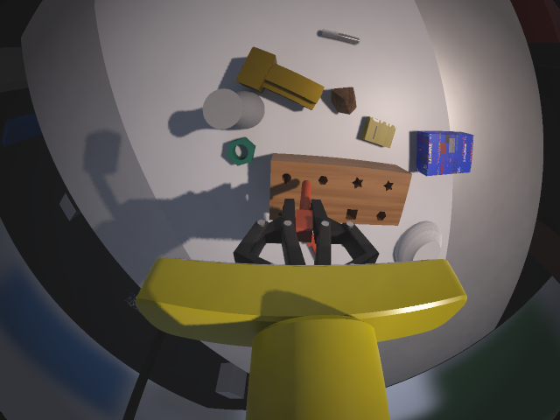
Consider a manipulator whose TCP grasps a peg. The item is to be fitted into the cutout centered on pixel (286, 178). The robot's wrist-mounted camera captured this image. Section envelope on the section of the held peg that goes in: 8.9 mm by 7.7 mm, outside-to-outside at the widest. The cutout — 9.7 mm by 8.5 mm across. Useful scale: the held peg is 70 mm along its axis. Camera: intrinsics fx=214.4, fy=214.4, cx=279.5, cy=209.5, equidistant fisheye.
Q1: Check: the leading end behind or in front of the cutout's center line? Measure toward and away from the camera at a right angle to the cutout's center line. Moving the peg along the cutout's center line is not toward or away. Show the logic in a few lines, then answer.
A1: Leading end at (306, 184), cutout at (286, 178)
Gap along the axis ≈ 11.6 mm
Pushed straight in, it lands at (305, 180)
Its miss has a component of 4.9 px away from the viewer
Scale that way ≈ 1.04 px/mm
Offset = 4.9 / 1.04 = 4.7 mm
Answer: Behind
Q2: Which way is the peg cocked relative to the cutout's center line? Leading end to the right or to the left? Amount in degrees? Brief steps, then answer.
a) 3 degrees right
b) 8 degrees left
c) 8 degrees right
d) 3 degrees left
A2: Leading end at (306, 184)
50 mm back along its center line: (304, 217)
If it were straight, that would be at (313, 208)
The difference has a component of 9.9 px to the left
At about 1.51 px/mm, that's 9.9 / 1.51 = 6.6 mm
Its back end leans asin(6.6 / 50) = 8° that way, so its leading end points to the right
Answer: c
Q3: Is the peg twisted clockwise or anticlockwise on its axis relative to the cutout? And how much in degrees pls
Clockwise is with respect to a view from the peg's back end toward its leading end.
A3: Anticlockwise, 2 degrees
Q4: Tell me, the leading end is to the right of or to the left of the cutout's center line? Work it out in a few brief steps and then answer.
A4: Leading end at (306, 184), cutout at (286, 178)
Gap along the axis ≈ 11.6 mm
Pushed straight in, it lands at (305, 180)
Its miss has a component of 18.4 px to the right
Scale that way ≈ 1.09 px/mm
Offset = 18.4 / 1.09 = 16.9 mm
Answer: Right
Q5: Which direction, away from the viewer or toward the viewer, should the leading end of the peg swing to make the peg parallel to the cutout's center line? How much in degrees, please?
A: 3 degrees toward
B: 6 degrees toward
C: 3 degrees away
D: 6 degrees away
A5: D
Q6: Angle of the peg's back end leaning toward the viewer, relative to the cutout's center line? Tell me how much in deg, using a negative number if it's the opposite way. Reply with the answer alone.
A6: -6
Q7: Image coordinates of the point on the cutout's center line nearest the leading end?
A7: (286, 182)
